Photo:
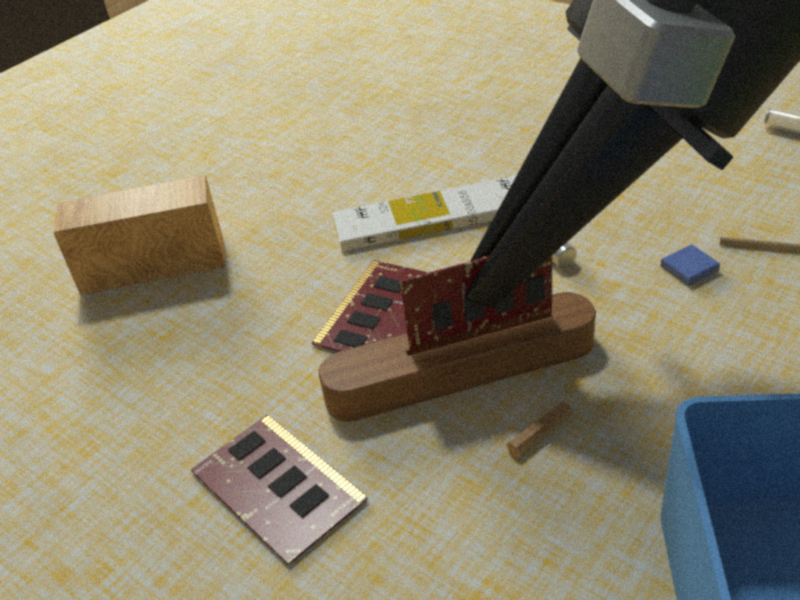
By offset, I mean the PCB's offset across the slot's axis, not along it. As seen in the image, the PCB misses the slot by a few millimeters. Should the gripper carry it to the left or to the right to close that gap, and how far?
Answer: To the left, 0.7 mm

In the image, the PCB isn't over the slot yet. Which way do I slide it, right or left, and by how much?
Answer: Left, 0.7 mm

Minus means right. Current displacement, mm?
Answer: -0.7 mm

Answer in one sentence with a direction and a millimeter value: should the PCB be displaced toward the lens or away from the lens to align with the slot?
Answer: It should be displaced 1.1 mm away from the lens.

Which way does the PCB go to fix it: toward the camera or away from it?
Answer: Away from the camera, 1.1 mm.
